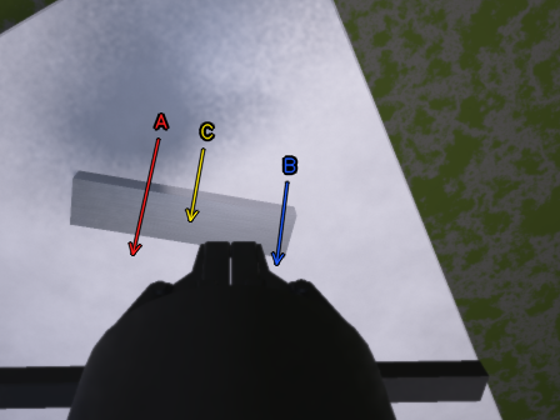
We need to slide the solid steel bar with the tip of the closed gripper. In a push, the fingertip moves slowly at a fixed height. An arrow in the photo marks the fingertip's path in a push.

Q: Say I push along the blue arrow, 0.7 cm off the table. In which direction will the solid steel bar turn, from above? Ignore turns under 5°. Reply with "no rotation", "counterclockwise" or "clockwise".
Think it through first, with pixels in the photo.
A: The push goes from [287, 182] to [276, 263].
In the photo, it goes mostly down.
The center of mass is at [184, 215].
The push's line passes right of the center of mass.
Pushing down, right of the center of mass, turns it clockwise.
Answer: clockwise
